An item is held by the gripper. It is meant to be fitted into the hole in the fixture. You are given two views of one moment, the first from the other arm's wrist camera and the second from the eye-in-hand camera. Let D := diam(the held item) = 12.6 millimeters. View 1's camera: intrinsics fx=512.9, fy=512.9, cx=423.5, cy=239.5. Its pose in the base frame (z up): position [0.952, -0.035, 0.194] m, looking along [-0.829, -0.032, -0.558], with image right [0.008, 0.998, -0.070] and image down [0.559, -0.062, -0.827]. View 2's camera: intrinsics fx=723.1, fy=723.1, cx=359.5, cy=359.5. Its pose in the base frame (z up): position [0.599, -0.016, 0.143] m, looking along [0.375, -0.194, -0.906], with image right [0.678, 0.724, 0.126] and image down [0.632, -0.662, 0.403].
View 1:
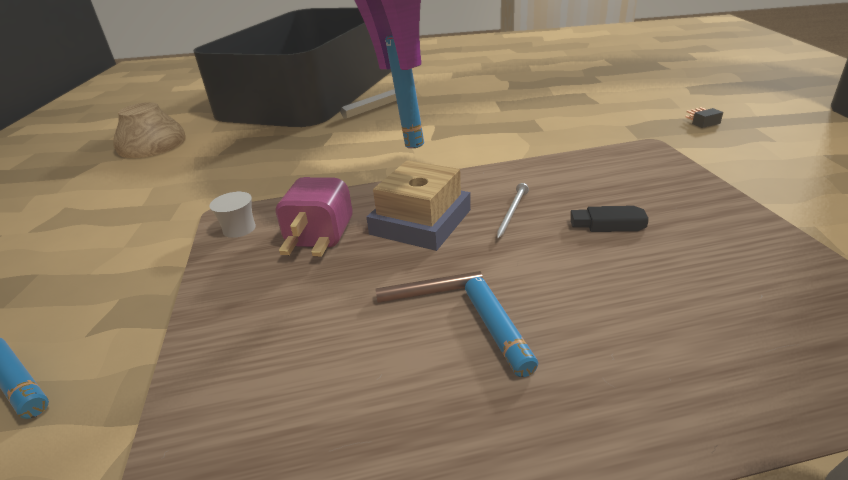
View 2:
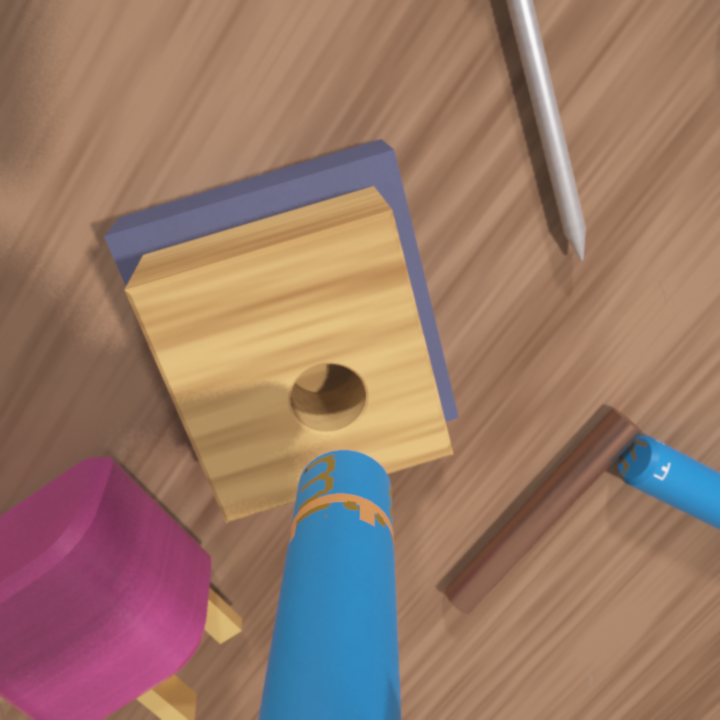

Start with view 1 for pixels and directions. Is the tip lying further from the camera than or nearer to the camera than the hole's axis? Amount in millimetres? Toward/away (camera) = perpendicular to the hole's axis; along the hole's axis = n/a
0.0 mm
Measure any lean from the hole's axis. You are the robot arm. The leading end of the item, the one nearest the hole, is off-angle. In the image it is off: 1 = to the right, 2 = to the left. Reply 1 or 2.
1
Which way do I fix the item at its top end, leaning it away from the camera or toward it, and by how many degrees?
Toward the camera, 7°
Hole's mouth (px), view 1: [418, 181]
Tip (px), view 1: [415, 145]
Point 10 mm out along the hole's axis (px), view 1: [417, 168]
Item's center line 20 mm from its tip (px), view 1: [409, 115]
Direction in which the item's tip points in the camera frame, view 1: [0.16, 0.87, 0.46]
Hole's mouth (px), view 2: [328, 399]
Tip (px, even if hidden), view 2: [344, 485]
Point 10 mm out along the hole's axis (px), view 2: [334, 428]
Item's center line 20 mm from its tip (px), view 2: [338, 585]
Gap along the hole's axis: 25.8 mm
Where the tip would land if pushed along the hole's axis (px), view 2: [328, 399]
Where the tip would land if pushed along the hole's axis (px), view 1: [418, 181]
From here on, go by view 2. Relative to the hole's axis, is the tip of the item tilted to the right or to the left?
Right
